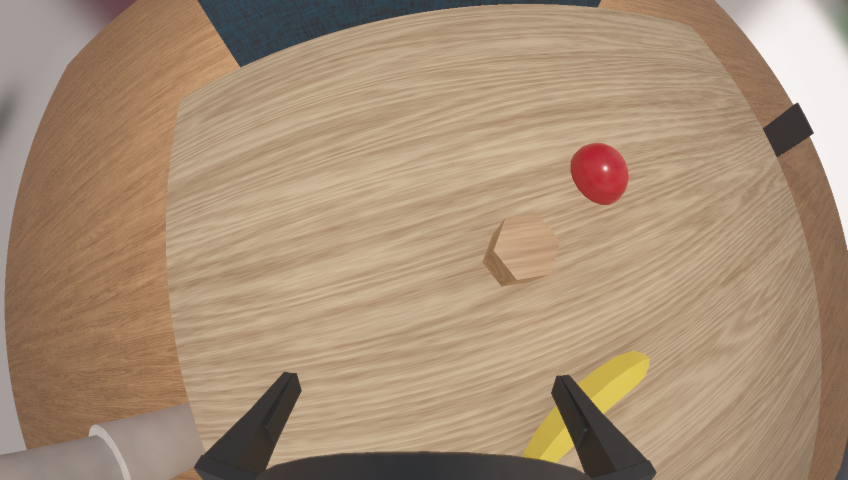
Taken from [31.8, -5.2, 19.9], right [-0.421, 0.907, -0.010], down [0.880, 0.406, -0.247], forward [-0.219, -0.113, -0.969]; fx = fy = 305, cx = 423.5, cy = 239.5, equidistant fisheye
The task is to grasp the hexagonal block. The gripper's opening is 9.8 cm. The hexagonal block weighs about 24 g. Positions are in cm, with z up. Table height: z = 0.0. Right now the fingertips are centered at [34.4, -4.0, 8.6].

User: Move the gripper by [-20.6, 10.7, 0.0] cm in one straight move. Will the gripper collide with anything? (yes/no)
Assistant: no

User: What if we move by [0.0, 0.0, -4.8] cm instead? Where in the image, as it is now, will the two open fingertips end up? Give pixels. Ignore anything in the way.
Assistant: [334, 364] and [518, 366]

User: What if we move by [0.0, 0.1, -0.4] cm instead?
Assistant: [306, 380] and [551, 382]
